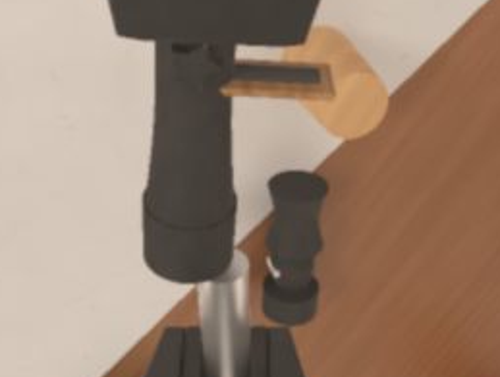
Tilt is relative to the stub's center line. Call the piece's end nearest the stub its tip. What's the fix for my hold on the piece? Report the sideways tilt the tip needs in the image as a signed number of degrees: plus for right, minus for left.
5.0°

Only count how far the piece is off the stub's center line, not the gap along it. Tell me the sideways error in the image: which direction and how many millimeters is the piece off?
Left, 4.1 mm

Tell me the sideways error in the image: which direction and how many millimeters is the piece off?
Left, 4.1 mm
